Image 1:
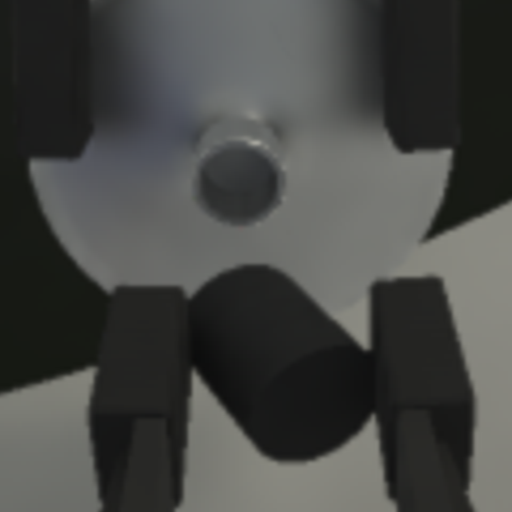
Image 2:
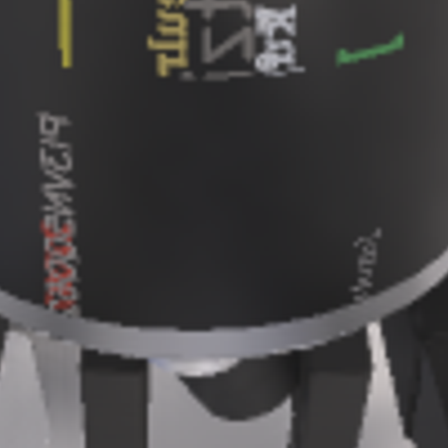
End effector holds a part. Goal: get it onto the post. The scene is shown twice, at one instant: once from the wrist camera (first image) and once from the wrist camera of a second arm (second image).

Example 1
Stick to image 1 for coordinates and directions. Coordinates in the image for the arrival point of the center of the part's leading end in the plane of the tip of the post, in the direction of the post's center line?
(238, 306)

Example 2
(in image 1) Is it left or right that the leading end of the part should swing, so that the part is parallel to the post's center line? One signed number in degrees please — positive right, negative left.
26

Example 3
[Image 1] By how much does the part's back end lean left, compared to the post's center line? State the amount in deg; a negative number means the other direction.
-26

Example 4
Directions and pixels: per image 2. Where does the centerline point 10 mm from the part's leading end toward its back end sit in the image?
(224, 340)

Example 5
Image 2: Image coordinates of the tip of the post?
(194, 347)

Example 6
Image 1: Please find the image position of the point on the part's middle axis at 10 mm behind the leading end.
(279, 364)

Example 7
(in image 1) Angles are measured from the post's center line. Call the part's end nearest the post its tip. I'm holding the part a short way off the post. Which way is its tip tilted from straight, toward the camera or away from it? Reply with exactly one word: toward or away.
toward

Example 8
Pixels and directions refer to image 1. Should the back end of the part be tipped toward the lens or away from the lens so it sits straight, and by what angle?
Toward the lens, 12°

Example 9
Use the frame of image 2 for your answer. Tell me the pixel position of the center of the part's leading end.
(189, 297)

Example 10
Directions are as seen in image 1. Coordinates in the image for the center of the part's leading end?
(238, 319)

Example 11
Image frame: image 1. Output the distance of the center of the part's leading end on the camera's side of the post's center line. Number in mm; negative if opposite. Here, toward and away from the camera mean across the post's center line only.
-15.8

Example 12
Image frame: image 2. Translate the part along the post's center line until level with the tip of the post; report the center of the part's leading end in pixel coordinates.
(189, 271)

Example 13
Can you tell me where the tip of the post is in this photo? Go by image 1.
(238, 183)

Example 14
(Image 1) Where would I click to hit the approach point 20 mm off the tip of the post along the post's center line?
(237, 234)
